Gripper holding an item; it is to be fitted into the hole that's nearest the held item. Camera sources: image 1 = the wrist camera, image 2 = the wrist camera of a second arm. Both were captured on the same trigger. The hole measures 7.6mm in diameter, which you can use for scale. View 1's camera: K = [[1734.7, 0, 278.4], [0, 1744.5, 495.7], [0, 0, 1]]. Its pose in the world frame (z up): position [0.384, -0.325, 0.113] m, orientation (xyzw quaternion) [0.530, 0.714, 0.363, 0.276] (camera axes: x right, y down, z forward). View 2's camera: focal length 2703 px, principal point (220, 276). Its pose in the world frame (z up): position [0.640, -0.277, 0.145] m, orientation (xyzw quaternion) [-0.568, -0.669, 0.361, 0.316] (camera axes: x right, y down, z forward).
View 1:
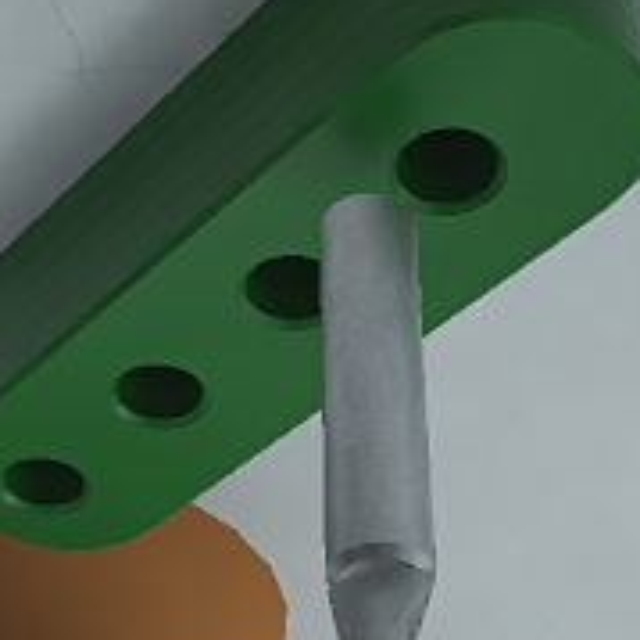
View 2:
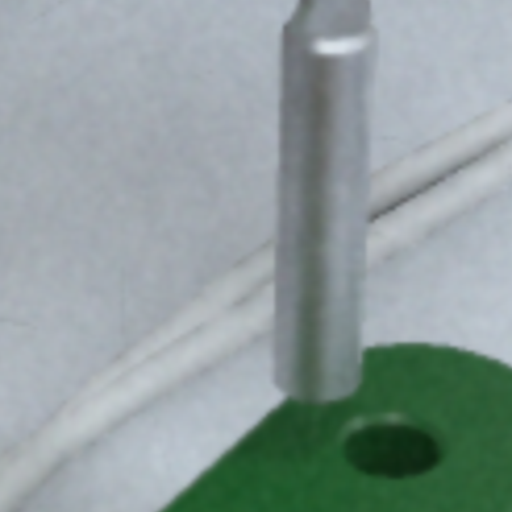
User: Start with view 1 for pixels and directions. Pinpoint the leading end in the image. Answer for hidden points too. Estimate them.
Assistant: (367, 222)
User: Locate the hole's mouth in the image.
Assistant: (447, 172)
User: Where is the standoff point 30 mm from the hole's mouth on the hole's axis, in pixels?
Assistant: (469, 505)
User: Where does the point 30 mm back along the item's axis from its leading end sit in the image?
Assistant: (380, 568)
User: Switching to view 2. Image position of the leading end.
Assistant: (315, 384)
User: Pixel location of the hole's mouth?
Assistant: (391, 444)
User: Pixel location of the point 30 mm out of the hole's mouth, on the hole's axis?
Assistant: (410, 113)
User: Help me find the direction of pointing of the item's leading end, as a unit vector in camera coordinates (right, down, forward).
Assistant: [-0.01, 0.86, 0.52]
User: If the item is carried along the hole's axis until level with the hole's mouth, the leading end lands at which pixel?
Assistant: (313, 444)
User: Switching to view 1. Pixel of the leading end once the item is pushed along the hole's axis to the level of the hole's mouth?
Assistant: (365, 165)
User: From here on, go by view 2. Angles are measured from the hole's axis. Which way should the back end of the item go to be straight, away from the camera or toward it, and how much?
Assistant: Toward the camera, 1.6 degrees.
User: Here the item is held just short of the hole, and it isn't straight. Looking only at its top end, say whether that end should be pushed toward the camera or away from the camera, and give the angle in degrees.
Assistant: Toward the camera, 1.6°
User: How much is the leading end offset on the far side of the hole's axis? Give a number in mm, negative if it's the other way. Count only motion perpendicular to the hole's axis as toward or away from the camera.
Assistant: -0.6
